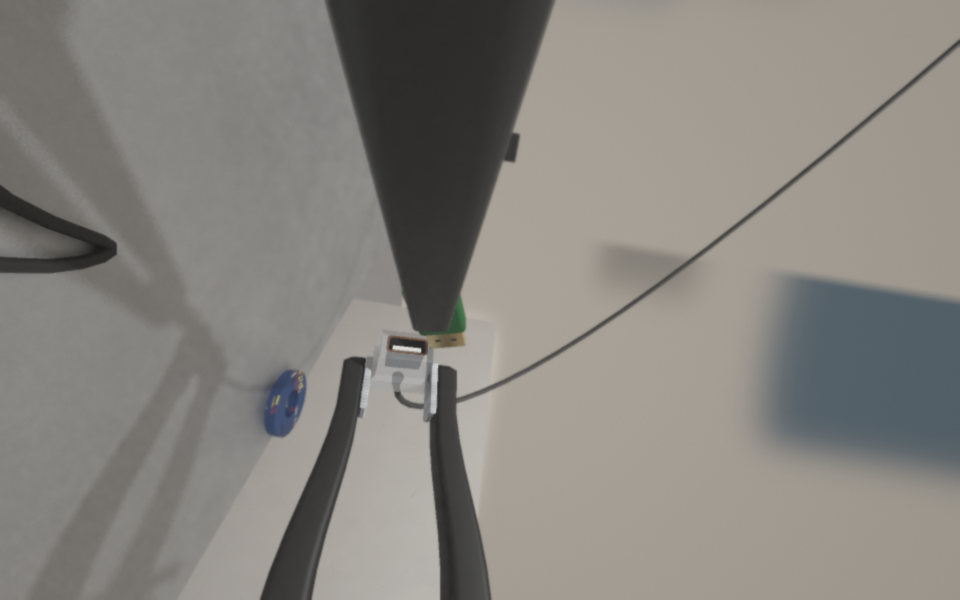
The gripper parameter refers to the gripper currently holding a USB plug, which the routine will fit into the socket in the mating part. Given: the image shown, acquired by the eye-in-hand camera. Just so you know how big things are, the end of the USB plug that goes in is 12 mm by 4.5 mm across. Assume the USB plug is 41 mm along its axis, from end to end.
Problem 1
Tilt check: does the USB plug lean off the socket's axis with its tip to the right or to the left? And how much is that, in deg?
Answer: 19.6° right

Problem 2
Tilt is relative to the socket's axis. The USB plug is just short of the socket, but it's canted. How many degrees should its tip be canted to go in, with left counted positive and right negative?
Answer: +19.6°

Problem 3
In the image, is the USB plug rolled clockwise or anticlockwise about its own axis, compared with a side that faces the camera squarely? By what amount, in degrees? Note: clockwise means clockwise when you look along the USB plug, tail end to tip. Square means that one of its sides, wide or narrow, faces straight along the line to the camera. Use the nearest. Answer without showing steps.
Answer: 16.1° clockwise

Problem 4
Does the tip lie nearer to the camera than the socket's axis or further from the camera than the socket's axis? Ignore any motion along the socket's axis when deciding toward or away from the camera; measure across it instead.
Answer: Further

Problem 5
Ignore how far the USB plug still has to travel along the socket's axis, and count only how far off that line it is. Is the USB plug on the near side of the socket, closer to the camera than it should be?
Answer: No

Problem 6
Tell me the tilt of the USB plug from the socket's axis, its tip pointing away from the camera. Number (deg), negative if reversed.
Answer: 11.3
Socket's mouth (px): (407, 345)
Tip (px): (448, 341)
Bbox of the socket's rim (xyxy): [388, 337, 425, 353]
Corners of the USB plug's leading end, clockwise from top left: (431, 337), (465, 334), (465, 346), (431, 349)
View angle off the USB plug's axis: 28.0°
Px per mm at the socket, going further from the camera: 2.5
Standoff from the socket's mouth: 0.31 cm
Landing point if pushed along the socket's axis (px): (446, 346)
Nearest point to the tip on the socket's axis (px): (409, 340)
